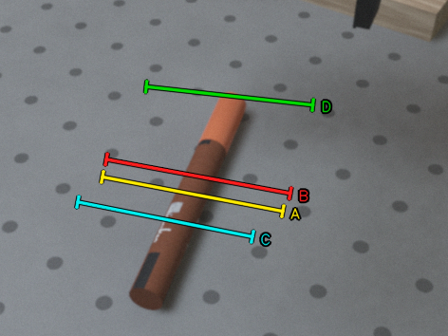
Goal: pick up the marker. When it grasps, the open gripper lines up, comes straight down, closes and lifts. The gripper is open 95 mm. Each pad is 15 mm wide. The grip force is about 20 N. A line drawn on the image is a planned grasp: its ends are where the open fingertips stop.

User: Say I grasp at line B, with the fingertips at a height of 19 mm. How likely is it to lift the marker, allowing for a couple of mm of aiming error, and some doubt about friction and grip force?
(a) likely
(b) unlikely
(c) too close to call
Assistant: b
